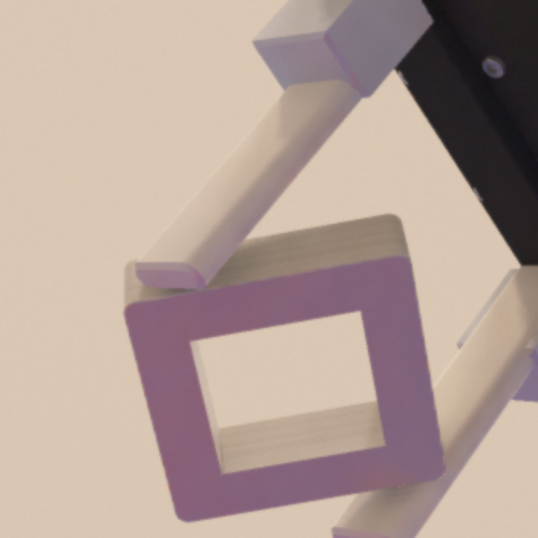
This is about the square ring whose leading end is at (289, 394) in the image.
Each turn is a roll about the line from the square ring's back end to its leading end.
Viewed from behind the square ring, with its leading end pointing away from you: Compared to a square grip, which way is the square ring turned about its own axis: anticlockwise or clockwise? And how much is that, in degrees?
Anticlockwise, 21°

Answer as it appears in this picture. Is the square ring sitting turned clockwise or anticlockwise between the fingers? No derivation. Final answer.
Clockwise
